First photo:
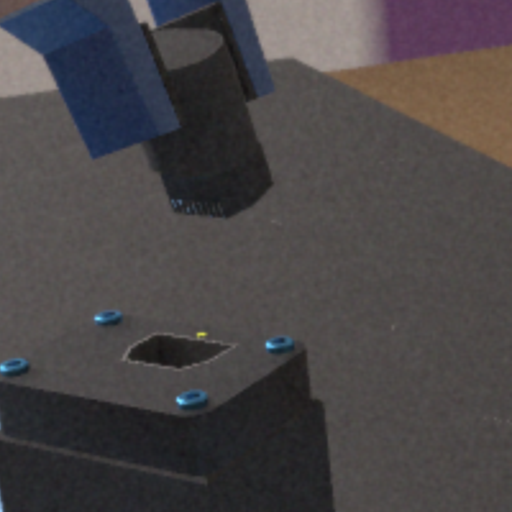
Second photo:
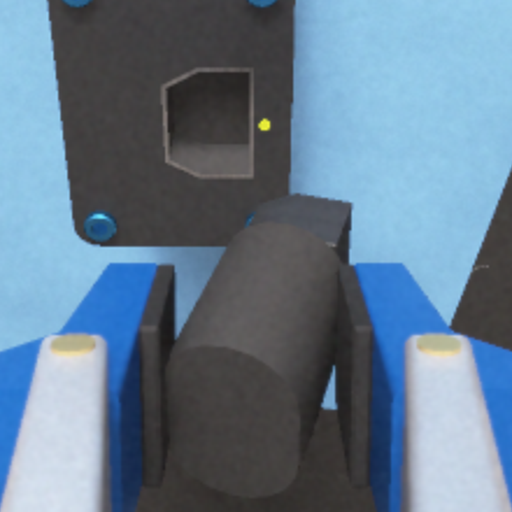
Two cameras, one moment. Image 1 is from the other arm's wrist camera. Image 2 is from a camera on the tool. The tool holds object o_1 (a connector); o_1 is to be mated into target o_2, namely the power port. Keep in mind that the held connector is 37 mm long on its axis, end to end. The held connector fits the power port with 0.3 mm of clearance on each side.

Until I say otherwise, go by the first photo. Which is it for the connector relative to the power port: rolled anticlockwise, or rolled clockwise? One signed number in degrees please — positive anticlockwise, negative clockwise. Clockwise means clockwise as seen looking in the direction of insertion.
0
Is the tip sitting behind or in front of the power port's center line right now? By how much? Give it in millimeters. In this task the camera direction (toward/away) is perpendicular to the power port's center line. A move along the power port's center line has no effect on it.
9.4 mm behind
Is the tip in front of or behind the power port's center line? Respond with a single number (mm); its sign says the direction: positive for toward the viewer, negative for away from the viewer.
-9.4
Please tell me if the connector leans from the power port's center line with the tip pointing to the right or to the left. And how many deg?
11° right
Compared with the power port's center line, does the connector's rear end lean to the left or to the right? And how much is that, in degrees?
11° left
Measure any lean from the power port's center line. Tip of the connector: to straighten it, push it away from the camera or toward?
Toward
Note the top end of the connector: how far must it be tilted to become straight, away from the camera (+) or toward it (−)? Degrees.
13°
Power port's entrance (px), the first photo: (173, 351)
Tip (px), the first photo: (218, 198)
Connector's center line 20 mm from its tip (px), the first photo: (191, 121)
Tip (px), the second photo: (304, 250)
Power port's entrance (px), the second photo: (208, 124)
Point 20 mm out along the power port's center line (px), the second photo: (203, 183)
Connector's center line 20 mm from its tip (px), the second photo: (268, 333)
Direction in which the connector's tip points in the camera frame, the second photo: [0.29, -0.46, 0.84]
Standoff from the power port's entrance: 31.5 mm
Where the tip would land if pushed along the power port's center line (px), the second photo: (296, 147)
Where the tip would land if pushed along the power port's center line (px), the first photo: (234, 329)
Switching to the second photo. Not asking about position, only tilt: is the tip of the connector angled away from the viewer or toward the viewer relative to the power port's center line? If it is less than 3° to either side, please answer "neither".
neither
